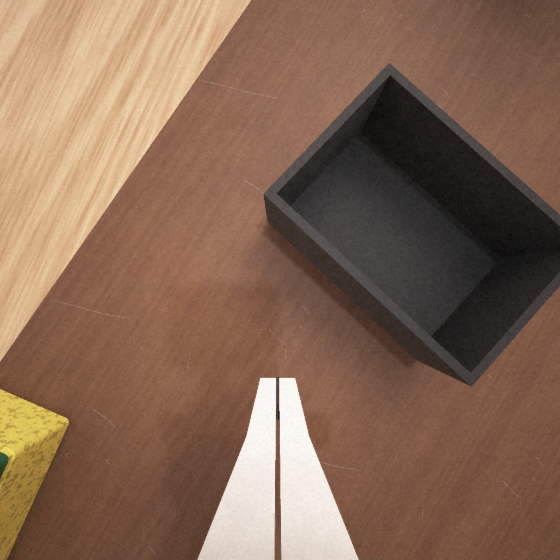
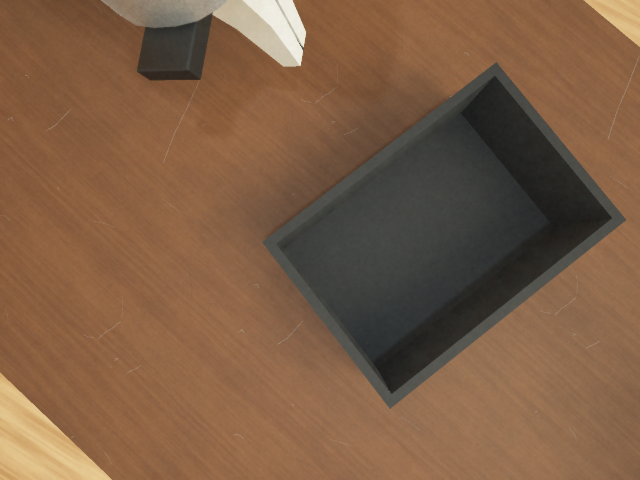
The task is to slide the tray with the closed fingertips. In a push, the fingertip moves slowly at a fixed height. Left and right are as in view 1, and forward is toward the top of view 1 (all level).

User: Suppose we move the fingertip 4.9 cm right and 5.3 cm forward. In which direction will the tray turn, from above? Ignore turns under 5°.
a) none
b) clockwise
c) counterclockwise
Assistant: a

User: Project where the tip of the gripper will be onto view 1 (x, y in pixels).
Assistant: (387, 263)
